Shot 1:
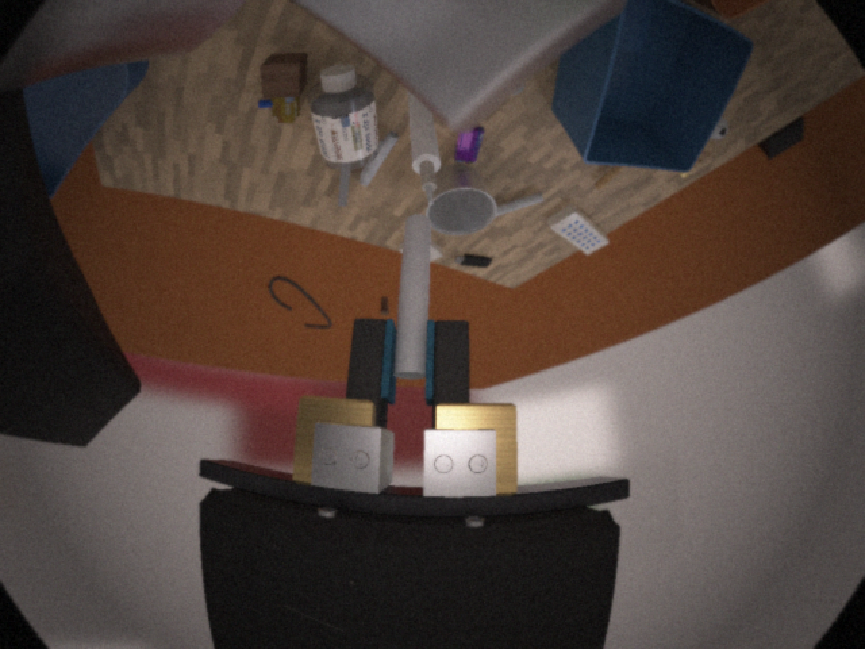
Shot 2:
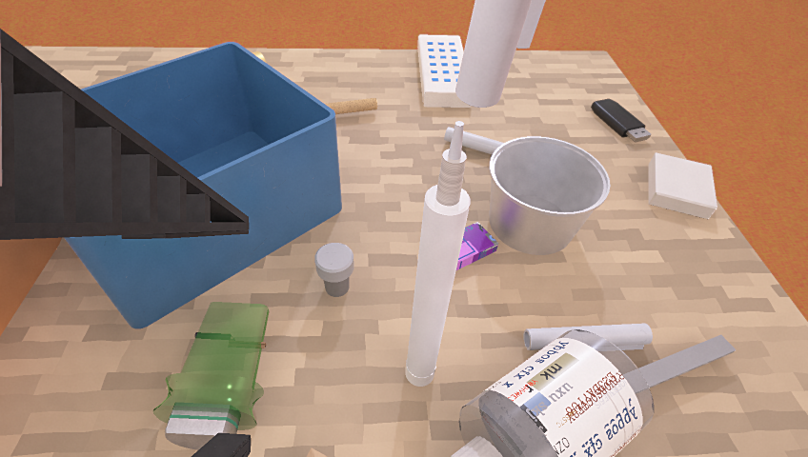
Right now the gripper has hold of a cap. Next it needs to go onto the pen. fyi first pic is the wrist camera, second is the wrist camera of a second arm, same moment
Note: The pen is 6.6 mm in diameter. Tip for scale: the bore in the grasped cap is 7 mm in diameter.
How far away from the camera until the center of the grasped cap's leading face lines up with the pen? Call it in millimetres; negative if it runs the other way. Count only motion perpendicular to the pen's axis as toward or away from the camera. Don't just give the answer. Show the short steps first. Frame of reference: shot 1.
Shot 1: leading end at [418, 222], pen at [430, 203]
Shot 2: leading end at [477, 94], pen at [459, 123]
Let g be the gap along the axis, d the offset away from shot 1's camera, and s the offset to the right in shot 1
s ≈ -5.4 mm
In shot 1 it looks 6.5 mm out along the axis: 0.72 g + 0.69 d + 0.02 s = 6.5
In shot 2 it looks 2.7 mm across the axis (right is positive): 0.64 d - 0.77 s = 2.7
Solving: g = 11.4 mm, d = -2.3 mm
Final answer: 2.3

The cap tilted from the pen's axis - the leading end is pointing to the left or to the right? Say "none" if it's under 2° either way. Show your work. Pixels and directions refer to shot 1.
Leading end at [418, 222]
50 mm back along its center line: [411, 352]
If it were straight, that would be at [428, 353]
The difference has a component of 17.5 px to the left
At about 3.37 px/mm, that's 17.5 / 3.37 = 5.2 mm
Its rear end leans asin(5.2 / 50) = 6° that way, so its leading end points to the right
Final answer: right

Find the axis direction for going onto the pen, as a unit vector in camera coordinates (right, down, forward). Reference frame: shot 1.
[-0.08, -0.92, 0.38]

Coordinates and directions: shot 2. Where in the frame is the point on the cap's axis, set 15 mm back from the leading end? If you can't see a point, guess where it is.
[496, 26]

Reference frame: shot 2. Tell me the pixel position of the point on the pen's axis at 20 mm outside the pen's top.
[472, 41]

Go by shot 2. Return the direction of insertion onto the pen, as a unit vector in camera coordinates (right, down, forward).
[-0.03, 0.68, 0.73]

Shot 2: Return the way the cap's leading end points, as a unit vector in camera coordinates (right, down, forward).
[-0.08, 0.61, 0.79]

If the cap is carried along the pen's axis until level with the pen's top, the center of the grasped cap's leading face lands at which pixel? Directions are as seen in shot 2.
[469, 137]

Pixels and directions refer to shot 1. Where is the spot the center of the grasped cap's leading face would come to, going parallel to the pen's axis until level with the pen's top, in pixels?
[416, 200]
